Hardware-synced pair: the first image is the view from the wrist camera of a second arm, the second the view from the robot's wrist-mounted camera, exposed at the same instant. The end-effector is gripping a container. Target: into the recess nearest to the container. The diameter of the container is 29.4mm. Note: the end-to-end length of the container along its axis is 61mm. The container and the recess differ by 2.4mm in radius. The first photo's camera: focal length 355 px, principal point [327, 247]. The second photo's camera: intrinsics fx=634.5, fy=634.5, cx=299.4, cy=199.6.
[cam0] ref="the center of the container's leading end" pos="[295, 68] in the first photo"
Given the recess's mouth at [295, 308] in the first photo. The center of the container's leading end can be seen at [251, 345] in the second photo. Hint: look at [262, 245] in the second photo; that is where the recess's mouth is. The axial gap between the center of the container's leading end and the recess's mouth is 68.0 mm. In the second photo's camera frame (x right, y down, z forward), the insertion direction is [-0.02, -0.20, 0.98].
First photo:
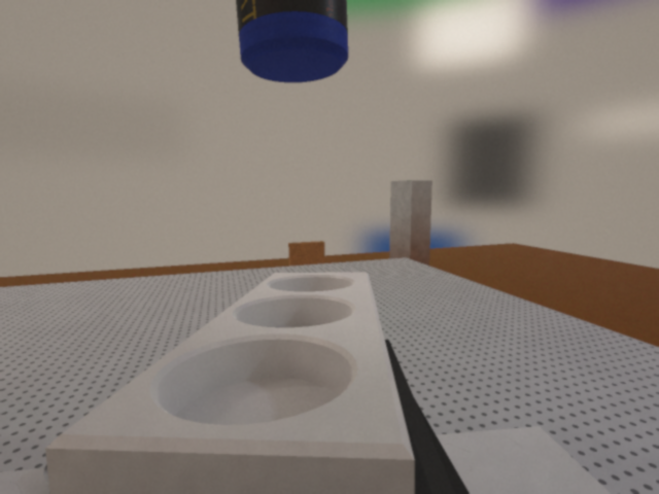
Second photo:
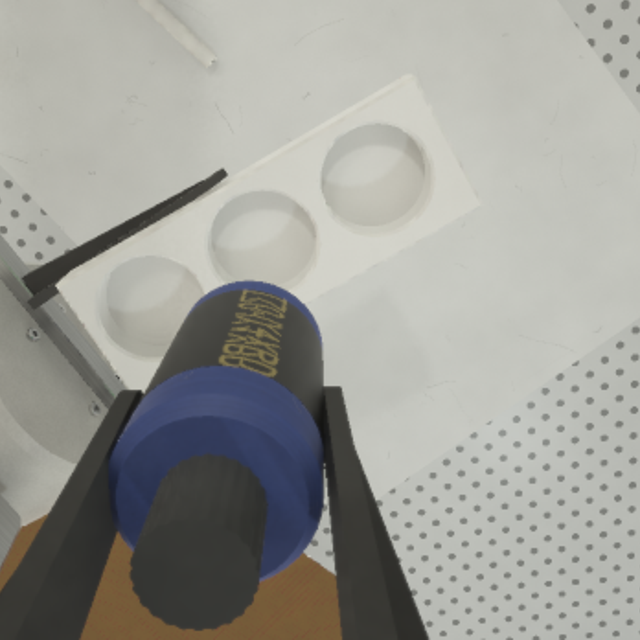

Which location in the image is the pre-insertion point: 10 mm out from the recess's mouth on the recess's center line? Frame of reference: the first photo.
[294, 275]

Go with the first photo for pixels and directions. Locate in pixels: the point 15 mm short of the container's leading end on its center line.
[292, 9]

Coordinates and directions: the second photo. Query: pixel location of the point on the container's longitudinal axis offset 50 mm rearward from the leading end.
[211, 508]

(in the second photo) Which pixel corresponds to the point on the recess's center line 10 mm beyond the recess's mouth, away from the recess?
[261, 254]

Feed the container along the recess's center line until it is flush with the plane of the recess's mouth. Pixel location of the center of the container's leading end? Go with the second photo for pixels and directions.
[262, 253]

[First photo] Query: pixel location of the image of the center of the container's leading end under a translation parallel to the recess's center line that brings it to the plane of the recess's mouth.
[302, 309]

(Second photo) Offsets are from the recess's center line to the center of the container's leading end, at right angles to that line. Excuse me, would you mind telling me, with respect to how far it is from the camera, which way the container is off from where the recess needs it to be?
Too far from the camera

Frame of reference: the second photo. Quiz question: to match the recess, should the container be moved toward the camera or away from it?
Toward it

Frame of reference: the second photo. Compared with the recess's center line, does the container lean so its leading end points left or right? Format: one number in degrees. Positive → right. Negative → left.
3

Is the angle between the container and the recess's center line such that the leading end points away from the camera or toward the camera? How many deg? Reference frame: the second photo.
toward, 1°
